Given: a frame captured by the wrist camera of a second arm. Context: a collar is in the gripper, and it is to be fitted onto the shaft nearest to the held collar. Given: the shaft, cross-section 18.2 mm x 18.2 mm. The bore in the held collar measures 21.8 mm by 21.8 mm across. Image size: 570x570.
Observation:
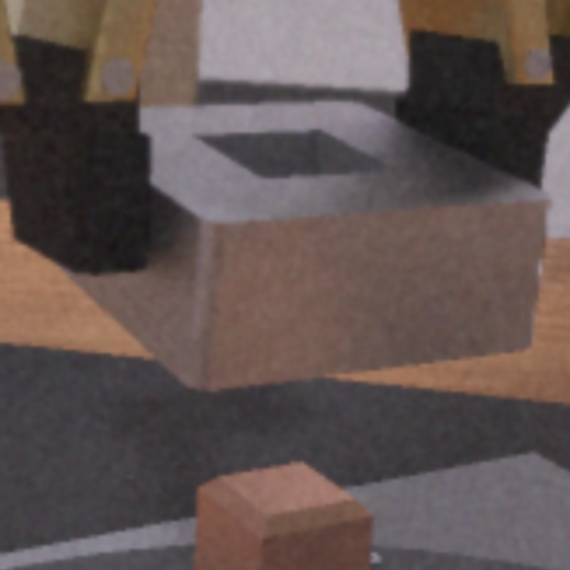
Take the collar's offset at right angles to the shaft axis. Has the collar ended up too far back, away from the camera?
Yes
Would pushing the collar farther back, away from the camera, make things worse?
Yes
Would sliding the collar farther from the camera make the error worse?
Yes
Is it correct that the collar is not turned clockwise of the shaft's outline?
No
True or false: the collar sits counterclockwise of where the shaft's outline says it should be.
False.
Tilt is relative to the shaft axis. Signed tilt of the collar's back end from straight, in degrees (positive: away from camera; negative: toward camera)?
-4°
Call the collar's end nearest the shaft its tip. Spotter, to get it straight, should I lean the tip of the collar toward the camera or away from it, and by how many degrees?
Toward the camera, 4°
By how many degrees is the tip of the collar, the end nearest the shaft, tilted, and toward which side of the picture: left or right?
2° to the left
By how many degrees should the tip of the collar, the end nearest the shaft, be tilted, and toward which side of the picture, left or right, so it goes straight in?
2° to the right
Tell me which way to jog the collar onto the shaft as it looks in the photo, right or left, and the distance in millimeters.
Right, 2.6 millimeters
